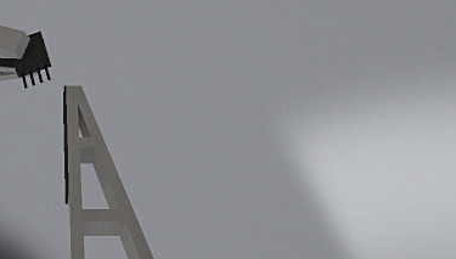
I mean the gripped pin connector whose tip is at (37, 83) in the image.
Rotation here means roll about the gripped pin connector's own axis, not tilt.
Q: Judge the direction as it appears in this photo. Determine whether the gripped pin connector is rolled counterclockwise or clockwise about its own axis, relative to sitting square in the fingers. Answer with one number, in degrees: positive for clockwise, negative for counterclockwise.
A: 12
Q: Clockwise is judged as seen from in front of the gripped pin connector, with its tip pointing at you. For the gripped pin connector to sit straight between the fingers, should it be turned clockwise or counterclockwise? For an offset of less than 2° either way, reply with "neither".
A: Counterclockwise
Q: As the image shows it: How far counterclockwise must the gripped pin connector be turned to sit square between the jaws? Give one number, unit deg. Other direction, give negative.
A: 12
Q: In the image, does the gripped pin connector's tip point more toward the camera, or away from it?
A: Toward
